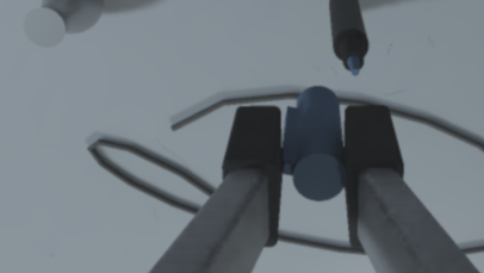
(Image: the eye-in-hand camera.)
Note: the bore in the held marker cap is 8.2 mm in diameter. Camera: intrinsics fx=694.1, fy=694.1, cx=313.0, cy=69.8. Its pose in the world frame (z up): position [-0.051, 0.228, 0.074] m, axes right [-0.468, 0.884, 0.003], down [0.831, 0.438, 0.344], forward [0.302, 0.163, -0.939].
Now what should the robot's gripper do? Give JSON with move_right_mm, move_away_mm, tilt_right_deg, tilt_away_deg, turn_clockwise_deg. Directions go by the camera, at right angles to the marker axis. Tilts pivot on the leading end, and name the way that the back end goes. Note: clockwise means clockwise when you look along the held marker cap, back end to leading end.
{"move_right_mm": 10.0, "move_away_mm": 1.4, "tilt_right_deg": 0, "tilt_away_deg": 0, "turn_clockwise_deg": 0}
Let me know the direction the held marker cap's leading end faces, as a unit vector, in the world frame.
[0.00, 0.00, -1.00]
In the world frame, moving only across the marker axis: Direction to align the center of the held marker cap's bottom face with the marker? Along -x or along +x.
-x
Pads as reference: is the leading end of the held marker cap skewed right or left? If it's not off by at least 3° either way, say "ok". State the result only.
ok
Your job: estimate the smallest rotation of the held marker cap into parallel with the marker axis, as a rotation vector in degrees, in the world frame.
[0, 0, 0]
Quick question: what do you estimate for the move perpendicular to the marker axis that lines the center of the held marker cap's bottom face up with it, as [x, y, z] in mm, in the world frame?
[-4.4, 9.1, 0.0]
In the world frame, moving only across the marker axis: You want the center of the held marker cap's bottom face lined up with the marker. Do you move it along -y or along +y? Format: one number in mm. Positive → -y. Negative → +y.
-9.1
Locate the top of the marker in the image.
(355, 72)
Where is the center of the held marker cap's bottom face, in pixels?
(317, 105)
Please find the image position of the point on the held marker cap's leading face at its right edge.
(339, 103)
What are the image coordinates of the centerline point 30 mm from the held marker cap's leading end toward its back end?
(319, 166)
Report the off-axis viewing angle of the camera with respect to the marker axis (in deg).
20.6°
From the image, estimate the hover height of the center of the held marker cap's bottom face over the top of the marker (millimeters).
22.8 mm
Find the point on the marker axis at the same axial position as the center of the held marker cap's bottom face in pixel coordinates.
(361, 106)
